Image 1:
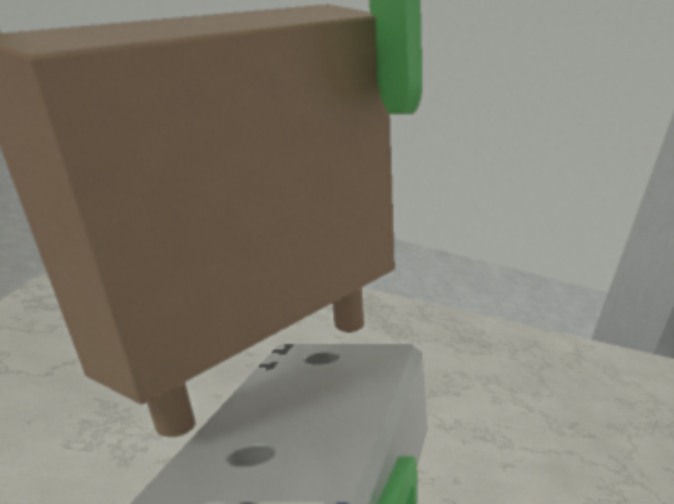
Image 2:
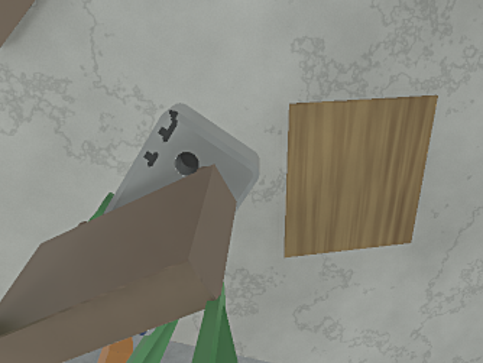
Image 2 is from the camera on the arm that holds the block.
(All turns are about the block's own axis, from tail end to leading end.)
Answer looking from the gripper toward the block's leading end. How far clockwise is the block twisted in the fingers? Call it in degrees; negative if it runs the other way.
-25
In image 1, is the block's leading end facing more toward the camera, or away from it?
away
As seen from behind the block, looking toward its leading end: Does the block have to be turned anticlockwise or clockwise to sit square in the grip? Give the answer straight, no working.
clockwise
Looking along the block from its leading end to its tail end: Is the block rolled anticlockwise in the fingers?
no
